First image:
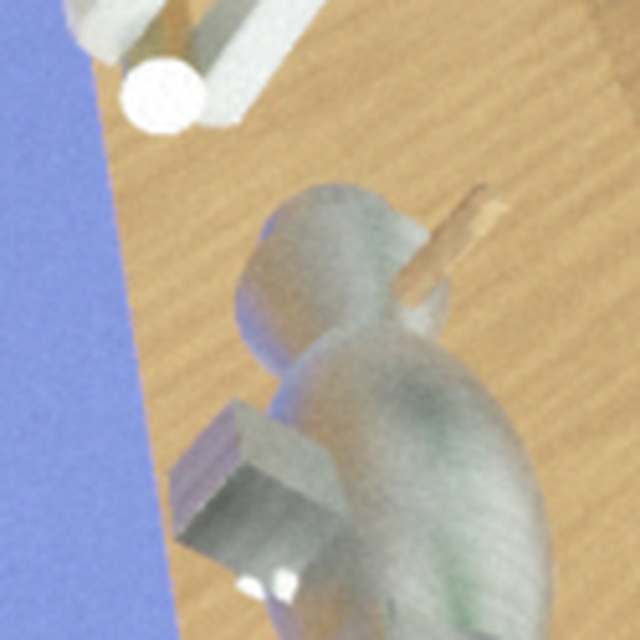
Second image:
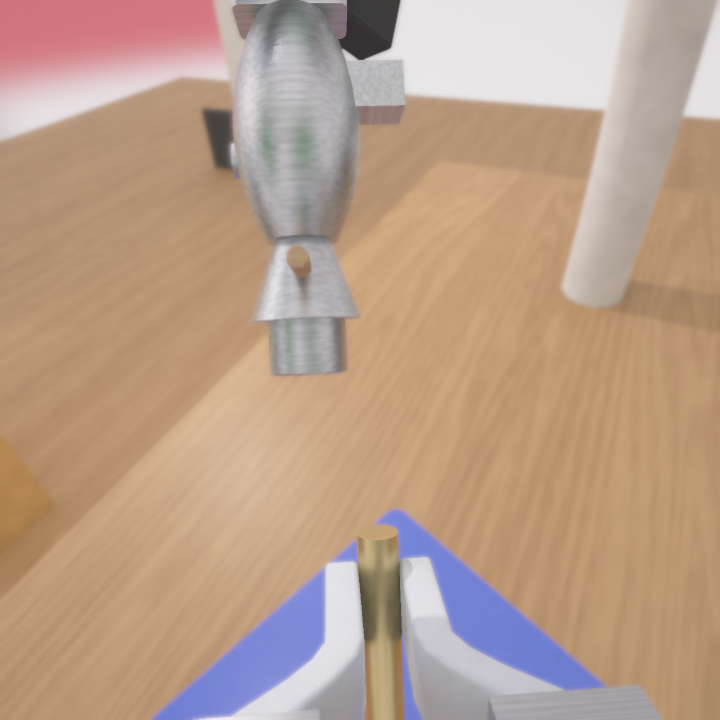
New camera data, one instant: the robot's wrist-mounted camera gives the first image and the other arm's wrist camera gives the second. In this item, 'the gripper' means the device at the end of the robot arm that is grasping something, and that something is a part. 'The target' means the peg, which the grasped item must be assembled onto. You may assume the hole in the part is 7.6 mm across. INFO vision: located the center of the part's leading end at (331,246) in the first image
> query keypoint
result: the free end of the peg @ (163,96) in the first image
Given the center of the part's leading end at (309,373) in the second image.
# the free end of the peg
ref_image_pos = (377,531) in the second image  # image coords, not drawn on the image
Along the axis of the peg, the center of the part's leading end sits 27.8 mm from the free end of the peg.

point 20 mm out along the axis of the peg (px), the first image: (174,200)
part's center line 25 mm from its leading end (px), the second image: (301,206)
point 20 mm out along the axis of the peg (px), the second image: (372,414)
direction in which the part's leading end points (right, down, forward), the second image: [0.05, 1.00, 0.04]
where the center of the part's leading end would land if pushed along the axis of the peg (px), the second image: (317,552)
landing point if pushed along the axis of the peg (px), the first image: (295,98)
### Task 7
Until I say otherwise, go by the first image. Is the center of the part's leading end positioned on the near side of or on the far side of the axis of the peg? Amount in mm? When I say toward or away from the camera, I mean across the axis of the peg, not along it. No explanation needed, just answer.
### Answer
2 mm to the far side
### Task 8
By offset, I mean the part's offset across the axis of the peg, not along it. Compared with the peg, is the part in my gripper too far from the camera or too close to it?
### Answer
It's too far from the camera.
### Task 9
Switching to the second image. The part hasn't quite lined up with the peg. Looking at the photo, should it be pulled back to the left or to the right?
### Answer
It should be pulled back to the right.
